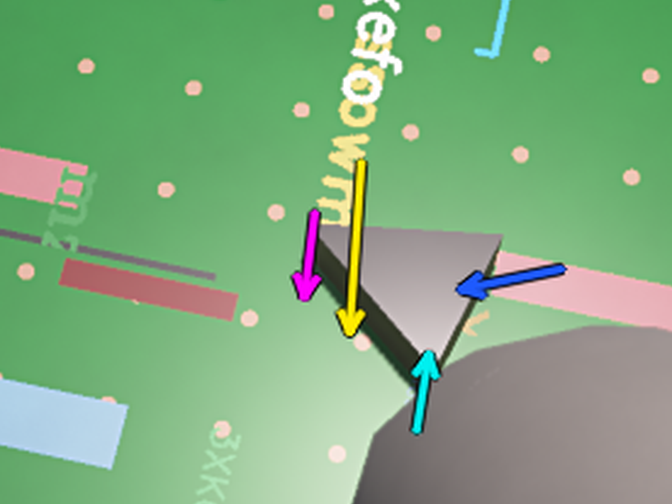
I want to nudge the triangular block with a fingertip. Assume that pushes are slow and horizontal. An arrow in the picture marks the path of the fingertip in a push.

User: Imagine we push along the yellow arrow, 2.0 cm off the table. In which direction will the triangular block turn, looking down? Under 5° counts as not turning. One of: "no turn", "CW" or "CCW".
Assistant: CCW
